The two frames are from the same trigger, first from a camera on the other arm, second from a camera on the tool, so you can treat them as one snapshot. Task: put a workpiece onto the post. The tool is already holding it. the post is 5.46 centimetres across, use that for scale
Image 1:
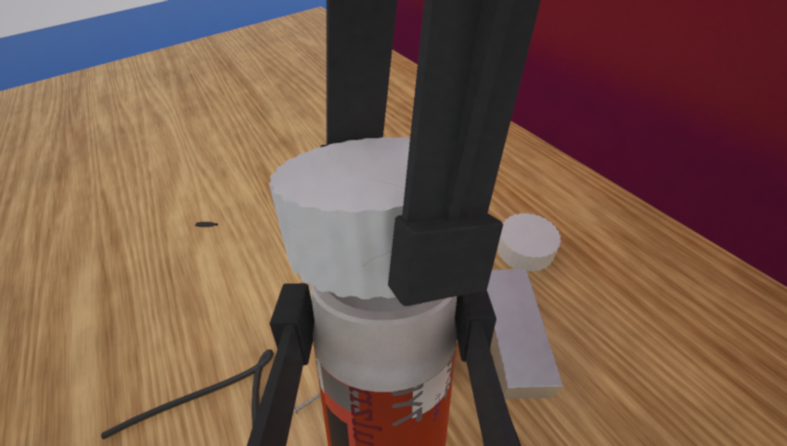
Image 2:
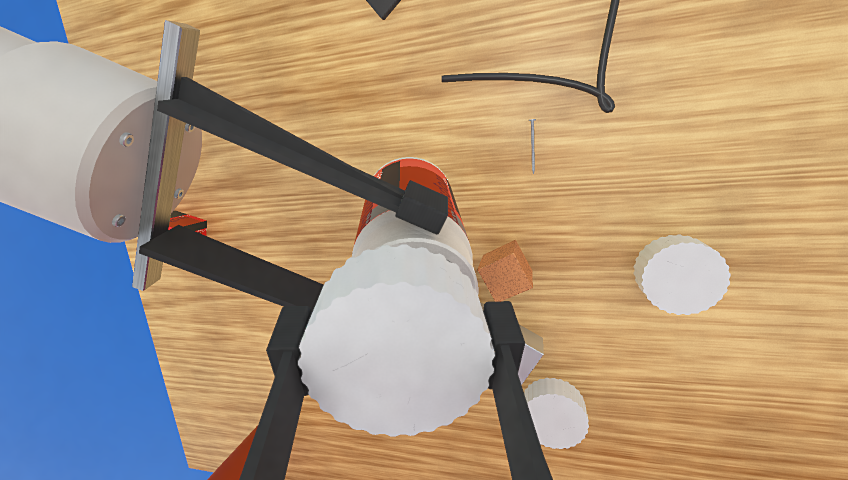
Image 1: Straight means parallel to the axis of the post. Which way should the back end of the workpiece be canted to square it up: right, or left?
It should be canted right.

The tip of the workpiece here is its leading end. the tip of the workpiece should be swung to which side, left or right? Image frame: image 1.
left

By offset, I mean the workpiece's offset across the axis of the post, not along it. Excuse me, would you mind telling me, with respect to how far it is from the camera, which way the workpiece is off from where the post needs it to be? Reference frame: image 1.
Too near the camera

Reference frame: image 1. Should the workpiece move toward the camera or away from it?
away

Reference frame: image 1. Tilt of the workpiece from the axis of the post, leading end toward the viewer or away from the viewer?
away

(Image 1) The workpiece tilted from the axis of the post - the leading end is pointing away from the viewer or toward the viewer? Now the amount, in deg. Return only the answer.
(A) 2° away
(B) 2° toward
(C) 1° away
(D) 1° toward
A
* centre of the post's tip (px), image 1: (384, 271)
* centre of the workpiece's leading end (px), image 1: (380, 237)
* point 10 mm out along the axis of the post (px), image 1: (383, 248)
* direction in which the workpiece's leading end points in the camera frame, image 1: [0.06, 0.87, 0.49]
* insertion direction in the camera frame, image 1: [0.00, 0.89, 0.45]
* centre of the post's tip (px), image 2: (413, 297)
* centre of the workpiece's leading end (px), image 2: (399, 318)
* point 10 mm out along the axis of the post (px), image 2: (414, 312)
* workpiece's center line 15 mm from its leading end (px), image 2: (398, 345)
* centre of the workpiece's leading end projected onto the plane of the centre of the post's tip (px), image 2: (399, 290)
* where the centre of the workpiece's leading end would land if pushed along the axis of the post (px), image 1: (381, 282)
